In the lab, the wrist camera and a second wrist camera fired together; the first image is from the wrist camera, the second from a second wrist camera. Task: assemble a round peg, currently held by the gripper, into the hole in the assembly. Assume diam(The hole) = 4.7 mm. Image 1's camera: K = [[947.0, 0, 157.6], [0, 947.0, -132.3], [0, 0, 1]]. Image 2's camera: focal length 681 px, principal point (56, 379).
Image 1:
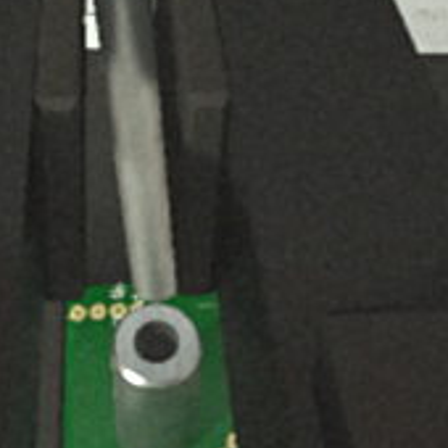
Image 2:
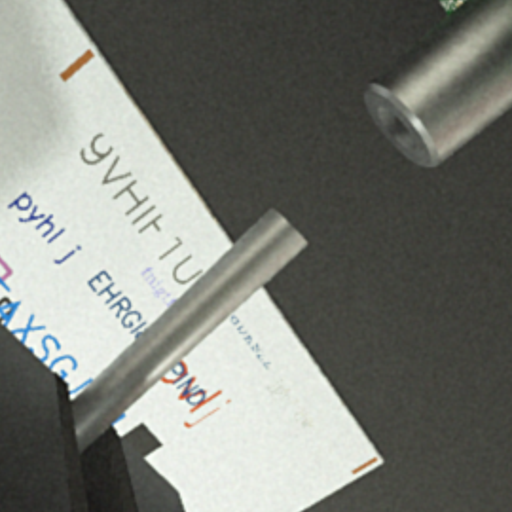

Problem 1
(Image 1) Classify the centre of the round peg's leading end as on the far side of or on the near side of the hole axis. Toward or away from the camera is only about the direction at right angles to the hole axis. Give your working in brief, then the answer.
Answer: Image 1: tip at (156, 279), hole at (156, 341)
Image 2: tip at (289, 226), hole at (396, 129)
Let g be the gap along the axis, d the offset away from image 1's camera, and s the offset to the right in image 1
s ≈ 0.0 mm
In image 1 it looks 5.2 mm out along the axis: 0.55 g + 0.84 d = 5.2
In image 2 it looks 10.8 mm out along the axis: 0.97 g + 0.21 d - 0.12 s = 10.8
Solving: g = 11.4 mm, d = -1.3 mm
Answer: Near side
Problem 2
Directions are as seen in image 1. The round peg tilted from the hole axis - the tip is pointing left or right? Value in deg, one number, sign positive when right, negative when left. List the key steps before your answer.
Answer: Tip at (156, 279)
30 mm back along its center line: (126, 36)
If it were straight, that would be at (155, 30)
The difference has a component of 28.6 px left
At about 12.94 px/mm, that's 28.6 / 12.94 = 2.2 mm
Its rear end leans asin(2.2 / 30) = 4° that way, so its tip points right
Answer: 4
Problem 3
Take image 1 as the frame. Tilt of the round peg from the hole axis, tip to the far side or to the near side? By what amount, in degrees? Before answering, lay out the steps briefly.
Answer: Tip at (156, 279)
30 mm back along its center line: (126, 36)
If it were straight, that would be at (155, 30)
The difference has a component of 5.1 px to the near side
At about 8.49 px/mm, that's 5.1 / 8.49 = 0.6 mm
Its rear end leans asin(0.6 / 30) = 1° that way, so its tip points to the far side
Answer: 1° to the far side
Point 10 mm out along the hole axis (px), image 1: (156, 277)
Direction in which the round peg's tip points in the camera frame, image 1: [0.08, 0.85, 0.52]
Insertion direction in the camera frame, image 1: [0.00, 0.86, 0.51]
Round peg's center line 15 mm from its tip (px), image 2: (165, 342)
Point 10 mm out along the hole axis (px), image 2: (298, 210)
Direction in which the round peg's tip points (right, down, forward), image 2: [0.68, -0.67, -0.31]
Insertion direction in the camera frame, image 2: [0.73, -0.61, -0.30]
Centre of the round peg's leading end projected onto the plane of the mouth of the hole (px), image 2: (404, 131)
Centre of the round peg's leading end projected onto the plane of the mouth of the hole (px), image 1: (157, 353)
